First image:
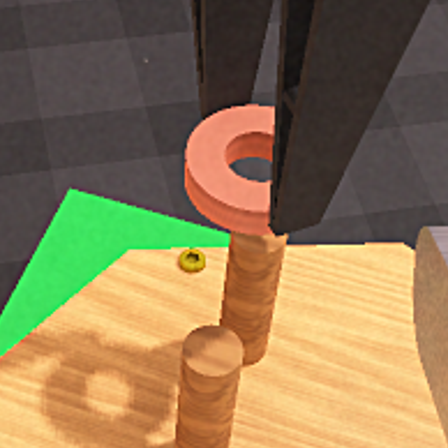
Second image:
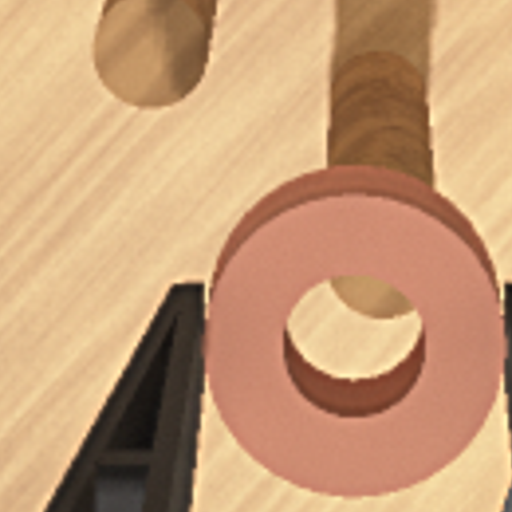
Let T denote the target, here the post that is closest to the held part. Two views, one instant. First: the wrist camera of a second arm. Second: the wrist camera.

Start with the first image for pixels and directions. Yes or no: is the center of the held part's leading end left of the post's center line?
Yes

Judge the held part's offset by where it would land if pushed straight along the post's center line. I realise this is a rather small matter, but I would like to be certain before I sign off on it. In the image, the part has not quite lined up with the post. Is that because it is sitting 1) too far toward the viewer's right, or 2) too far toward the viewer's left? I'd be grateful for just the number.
2

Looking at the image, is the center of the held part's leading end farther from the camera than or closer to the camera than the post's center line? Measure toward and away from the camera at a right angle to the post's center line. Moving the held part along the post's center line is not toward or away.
Closer

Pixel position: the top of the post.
(259, 231)

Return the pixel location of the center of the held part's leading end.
(255, 181)

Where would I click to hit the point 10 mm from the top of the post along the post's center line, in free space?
(265, 191)

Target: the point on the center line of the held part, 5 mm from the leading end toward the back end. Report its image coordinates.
(258, 159)

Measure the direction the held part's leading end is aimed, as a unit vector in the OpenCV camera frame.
[-0.04, 0.60, 0.80]

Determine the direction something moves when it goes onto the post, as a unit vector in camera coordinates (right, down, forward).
[-0.03, 0.60, 0.80]

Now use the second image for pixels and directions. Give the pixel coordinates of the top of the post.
(383, 260)

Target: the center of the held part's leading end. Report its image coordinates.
(354, 309)

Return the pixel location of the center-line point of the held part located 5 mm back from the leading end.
(354, 342)

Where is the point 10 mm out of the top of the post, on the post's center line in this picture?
(385, 319)

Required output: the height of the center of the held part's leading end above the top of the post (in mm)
16.2

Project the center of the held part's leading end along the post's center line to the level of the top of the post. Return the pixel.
(353, 216)

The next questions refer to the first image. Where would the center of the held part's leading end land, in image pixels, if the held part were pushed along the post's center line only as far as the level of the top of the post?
(245, 247)

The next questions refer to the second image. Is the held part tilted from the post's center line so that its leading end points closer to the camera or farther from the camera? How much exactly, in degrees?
0°
